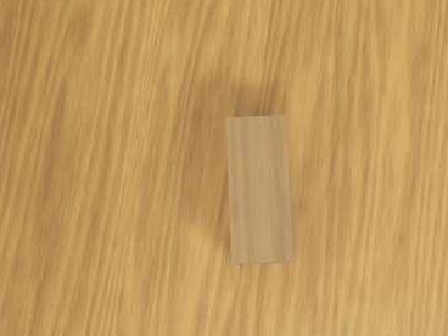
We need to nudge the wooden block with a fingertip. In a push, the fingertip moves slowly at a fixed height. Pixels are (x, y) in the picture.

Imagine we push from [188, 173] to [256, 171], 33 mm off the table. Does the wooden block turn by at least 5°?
Yes
